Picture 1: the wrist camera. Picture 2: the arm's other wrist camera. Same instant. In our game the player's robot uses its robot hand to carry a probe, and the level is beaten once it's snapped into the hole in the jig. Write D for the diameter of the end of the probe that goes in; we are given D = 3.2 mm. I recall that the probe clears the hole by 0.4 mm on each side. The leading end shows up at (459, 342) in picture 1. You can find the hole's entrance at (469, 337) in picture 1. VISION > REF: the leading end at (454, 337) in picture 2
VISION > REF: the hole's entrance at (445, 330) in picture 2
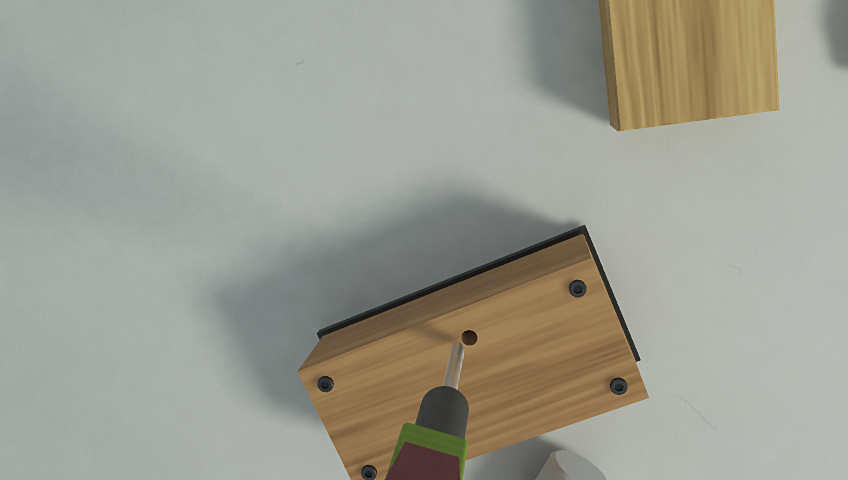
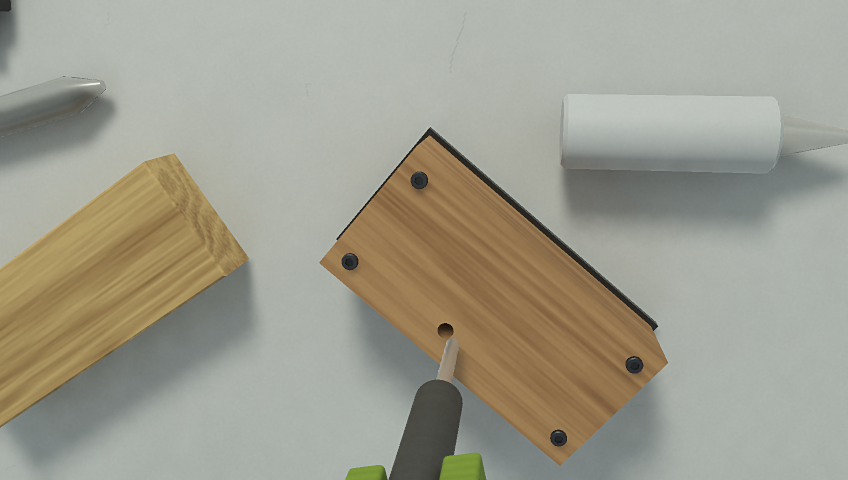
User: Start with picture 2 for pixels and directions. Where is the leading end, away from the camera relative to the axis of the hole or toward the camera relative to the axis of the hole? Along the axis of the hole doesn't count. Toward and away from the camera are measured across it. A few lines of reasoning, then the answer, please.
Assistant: Picture 2: leading end at (454, 337), hole at (445, 330)
Picture 1: leading end at (459, 342), hole at (469, 337)
Let g be the gap along the axis, d the offset away from picture 2's camera, and s the offset to the right in picture 2
s ≈ 2.5 mm
In picture 2 it looks 0.9 mm out along the axis: 0.35 g + 0.94 d - 0.02 s = 0.9
In picture 1 it looks 1.6 mm out along the axis: 0.35 g - 0.47 d + 0.81 s = 1.6
Solving: g = 0.1 mm, d = 1.0 mm
Final answer: Away
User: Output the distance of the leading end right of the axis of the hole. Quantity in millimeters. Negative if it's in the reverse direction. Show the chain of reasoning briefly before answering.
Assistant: Leading end at (454, 337), hole at (445, 330)
Gap along the axis ≈ 0.2 mm
Pushed straight in, it lands at (454, 337)
Its miss has a component of 10.3 px right
Scale that way ≈ 4.18 px/mm
Offset = 10.3 / 4.18 = 2.5 mm
Final answer: 2.5
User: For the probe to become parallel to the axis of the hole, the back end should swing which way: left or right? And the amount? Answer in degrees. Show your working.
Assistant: Leading end at (454, 337)
50 mm back along its center line: (430, 436)
If it were straight, that would be at (430, 436)
The difference has a component of 0.0 px left
At about 5.66 px/mm, that's 0.0 / 5.66 = 0.0 mm
Its back end leans asin(0.0 / 50) = 0° that way
Final answer: 0°
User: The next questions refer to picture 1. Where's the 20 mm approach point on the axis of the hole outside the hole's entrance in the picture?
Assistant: (463, 370)
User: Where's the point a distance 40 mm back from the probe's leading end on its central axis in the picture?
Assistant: (442, 417)
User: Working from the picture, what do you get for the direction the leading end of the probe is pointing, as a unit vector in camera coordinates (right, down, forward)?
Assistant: [0.13, -0.23, 0.96]
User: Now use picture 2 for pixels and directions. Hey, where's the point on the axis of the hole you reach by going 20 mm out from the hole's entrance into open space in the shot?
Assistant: (436, 362)
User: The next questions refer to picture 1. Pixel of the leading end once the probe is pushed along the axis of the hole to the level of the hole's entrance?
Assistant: (459, 342)
